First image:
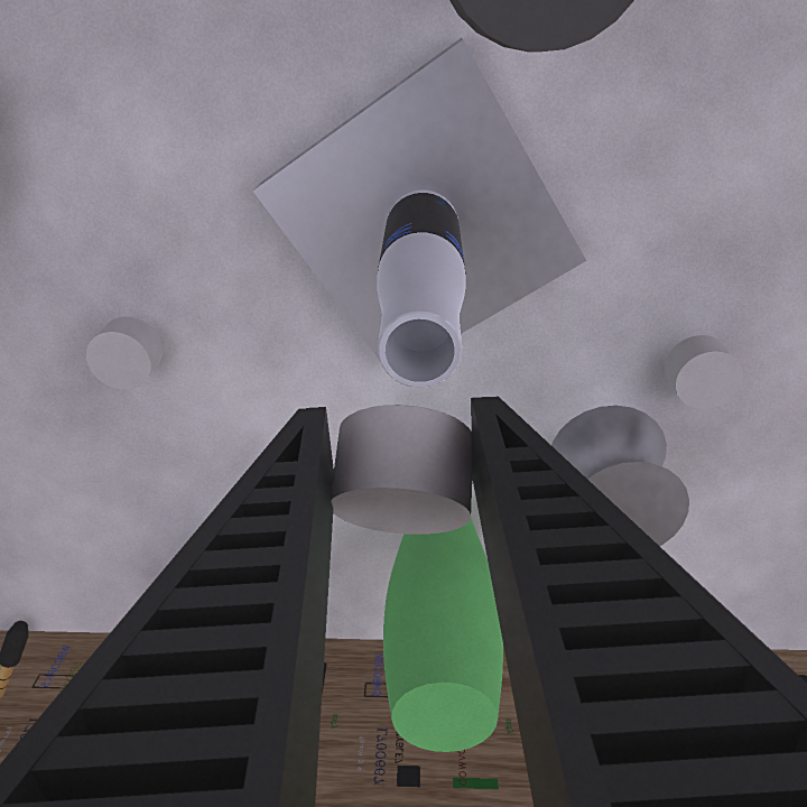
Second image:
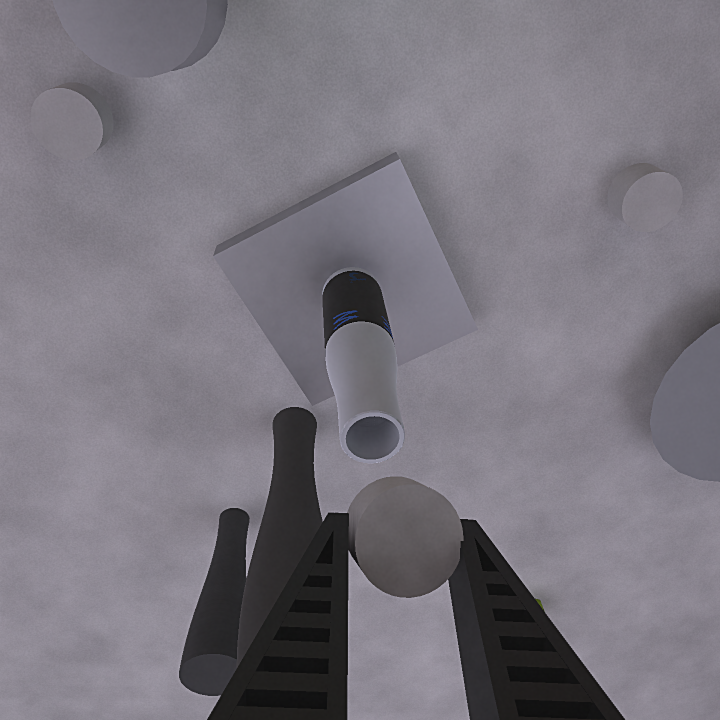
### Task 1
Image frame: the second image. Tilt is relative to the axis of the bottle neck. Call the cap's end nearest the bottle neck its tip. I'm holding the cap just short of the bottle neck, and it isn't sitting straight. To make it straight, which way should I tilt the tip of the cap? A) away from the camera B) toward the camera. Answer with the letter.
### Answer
B

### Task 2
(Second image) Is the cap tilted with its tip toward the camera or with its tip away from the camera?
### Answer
It's tilted 32° with its tip away from the camera.

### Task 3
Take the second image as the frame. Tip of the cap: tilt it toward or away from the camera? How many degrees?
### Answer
Toward, 32°

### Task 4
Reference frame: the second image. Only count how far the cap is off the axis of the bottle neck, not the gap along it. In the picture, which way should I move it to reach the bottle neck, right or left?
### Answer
left

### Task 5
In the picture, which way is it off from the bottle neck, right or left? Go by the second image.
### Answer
right

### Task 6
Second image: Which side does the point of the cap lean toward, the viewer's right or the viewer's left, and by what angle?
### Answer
The viewer's left, 11°

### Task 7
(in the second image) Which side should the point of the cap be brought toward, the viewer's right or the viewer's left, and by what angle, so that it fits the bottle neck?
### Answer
The viewer's right, 11°

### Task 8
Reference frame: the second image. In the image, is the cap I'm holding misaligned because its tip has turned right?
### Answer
No
